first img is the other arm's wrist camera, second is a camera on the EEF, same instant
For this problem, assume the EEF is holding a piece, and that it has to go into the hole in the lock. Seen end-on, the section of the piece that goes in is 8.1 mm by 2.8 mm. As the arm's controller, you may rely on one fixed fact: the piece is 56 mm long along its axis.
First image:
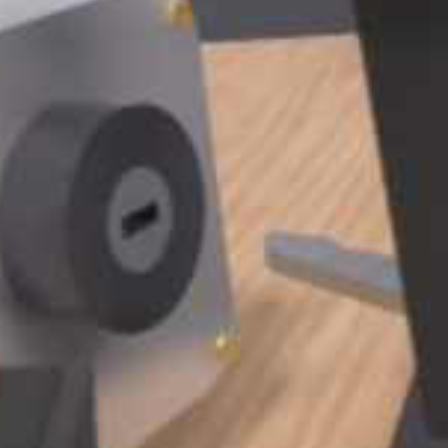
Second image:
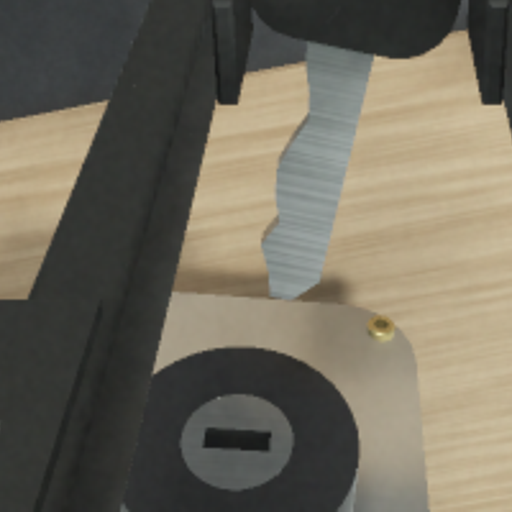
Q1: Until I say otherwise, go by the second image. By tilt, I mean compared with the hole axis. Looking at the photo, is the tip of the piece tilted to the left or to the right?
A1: To the left.
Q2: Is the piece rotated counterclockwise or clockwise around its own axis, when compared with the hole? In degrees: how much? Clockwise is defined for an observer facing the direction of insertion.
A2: 0.3° clockwise
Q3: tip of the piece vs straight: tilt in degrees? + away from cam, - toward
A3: -7.4°
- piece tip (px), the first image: (270, 243)
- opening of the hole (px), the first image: (140, 219)
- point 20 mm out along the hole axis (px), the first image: (267, 231)
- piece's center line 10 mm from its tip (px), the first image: (336, 264)
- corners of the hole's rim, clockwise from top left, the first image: (120, 219), (156, 199), (159, 220), (123, 240)
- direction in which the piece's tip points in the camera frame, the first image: [-0.79, -0.27, 0.56]
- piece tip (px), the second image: (281, 291)
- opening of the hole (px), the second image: (237, 439)
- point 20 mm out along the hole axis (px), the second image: (247, 308)
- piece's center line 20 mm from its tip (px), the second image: (317, 137)
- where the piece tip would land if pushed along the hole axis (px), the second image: (267, 441)
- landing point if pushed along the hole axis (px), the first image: (123, 229)
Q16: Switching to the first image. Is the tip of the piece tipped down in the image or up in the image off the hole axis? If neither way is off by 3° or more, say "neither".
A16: up
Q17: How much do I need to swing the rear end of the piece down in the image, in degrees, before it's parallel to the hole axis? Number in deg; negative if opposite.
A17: -9.8
